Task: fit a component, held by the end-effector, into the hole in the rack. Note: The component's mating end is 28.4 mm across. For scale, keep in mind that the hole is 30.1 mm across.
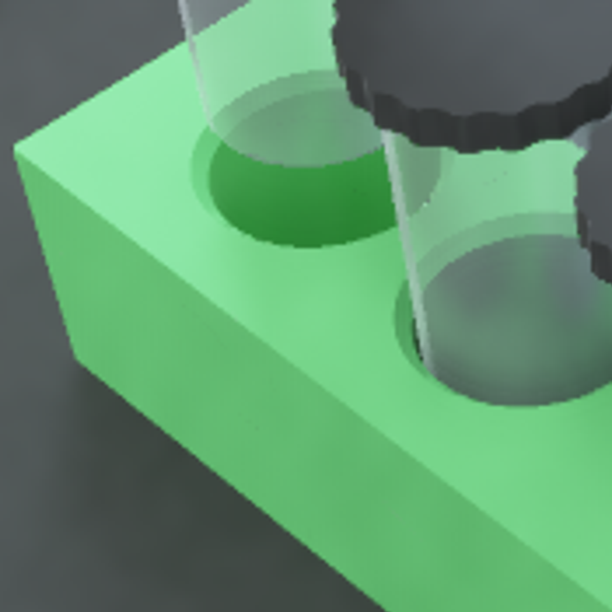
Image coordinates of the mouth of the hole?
(323, 155)

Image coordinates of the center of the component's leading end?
(317, 96)

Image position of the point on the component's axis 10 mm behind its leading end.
(305, 30)

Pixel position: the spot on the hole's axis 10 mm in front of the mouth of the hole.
(310, 93)

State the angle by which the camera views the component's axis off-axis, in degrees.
51.1°

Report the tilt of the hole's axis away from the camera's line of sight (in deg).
50.0°

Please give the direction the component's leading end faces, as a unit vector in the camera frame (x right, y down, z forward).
[0.04, 0.58, 0.81]

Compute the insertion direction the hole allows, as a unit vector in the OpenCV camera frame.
[0.05, 0.58, 0.81]

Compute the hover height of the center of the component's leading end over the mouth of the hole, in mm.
9 mm

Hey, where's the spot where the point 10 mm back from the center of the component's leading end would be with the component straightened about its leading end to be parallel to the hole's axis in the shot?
(304, 31)

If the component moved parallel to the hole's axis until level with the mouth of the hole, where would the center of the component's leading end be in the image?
(329, 155)

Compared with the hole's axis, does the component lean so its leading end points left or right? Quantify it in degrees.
Left, 0.4°

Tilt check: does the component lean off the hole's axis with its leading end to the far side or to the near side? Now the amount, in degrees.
Near side, 0.1°
